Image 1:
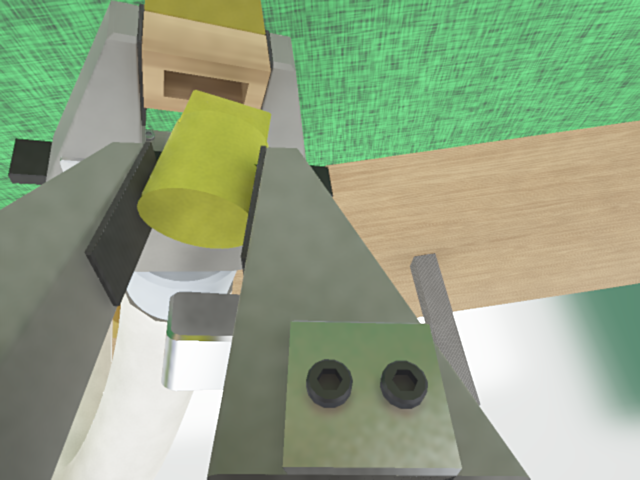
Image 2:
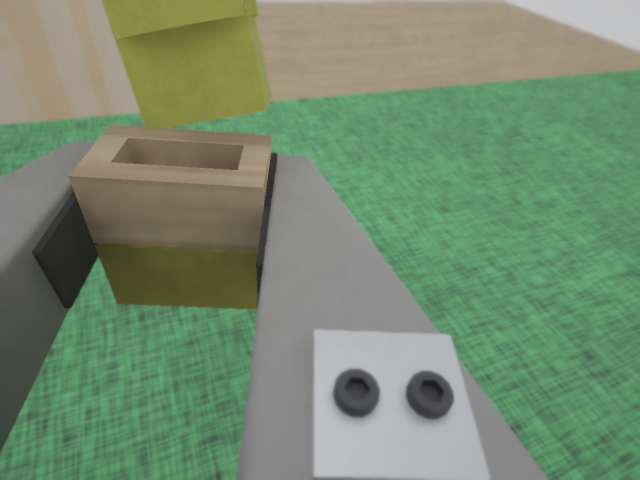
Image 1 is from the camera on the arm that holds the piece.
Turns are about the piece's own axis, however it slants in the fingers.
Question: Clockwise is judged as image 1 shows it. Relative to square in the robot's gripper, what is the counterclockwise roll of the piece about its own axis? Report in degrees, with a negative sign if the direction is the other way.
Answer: -16

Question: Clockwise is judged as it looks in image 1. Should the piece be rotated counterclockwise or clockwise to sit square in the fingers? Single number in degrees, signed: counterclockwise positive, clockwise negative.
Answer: 16

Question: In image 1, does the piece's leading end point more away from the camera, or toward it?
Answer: Away
